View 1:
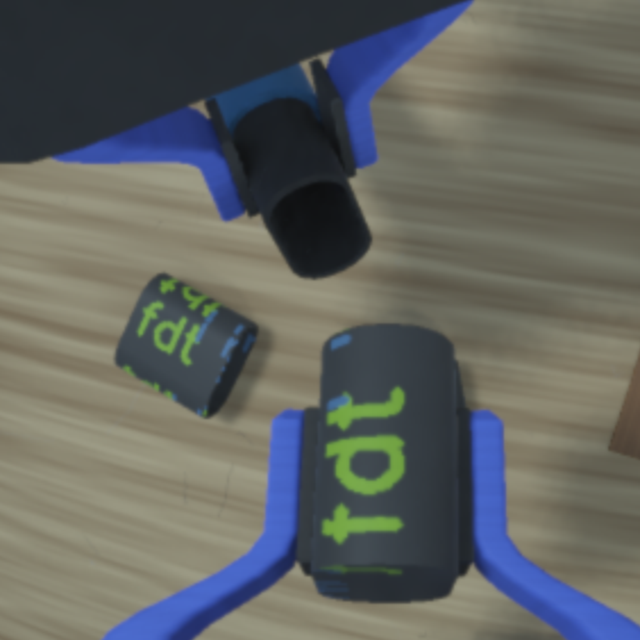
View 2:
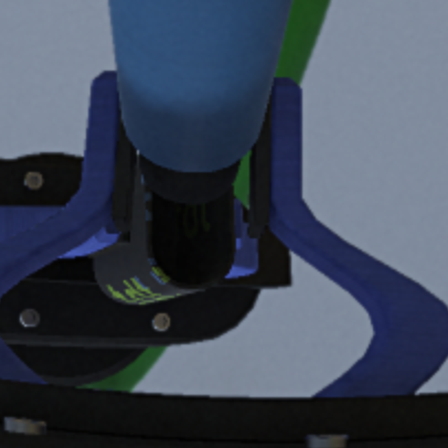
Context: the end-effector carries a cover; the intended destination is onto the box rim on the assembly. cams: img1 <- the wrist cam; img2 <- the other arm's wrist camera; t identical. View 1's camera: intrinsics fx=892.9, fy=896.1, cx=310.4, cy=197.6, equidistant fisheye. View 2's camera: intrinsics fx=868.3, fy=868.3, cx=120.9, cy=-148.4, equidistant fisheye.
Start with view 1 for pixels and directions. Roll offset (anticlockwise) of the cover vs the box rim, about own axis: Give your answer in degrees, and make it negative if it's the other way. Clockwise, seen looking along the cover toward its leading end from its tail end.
-12
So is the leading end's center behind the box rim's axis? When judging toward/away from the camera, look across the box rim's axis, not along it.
no
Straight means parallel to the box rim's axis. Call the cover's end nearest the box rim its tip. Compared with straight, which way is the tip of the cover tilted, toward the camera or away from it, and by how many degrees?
Toward the camera, 2°
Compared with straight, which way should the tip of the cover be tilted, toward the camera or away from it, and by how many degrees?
Away from the camera, 2°
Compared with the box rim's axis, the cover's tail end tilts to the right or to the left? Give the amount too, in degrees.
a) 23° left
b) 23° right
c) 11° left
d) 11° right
a
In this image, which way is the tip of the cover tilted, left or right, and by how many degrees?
Right, 23 degrees
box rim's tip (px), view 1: (320, 230)
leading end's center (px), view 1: (388, 370)
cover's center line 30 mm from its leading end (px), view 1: (384, 571)
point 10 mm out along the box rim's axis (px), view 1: (339, 273)
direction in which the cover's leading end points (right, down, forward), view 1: [0.05, -0.82, 0.56]
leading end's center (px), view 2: (191, 209)
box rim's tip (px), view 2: (196, 119)
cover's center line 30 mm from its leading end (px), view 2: (137, 234)
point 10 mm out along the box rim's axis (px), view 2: (194, 141)
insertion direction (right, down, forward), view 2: [-0.05, -0.65, -0.76]
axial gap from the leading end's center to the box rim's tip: 0.0330 m
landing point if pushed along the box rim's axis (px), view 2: (196, 151)
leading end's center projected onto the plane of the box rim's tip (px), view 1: (315, 210)
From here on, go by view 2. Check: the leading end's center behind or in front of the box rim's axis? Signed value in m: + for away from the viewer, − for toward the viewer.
-0.0056
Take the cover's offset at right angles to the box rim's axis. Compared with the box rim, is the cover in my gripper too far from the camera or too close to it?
It's too close to the camera.
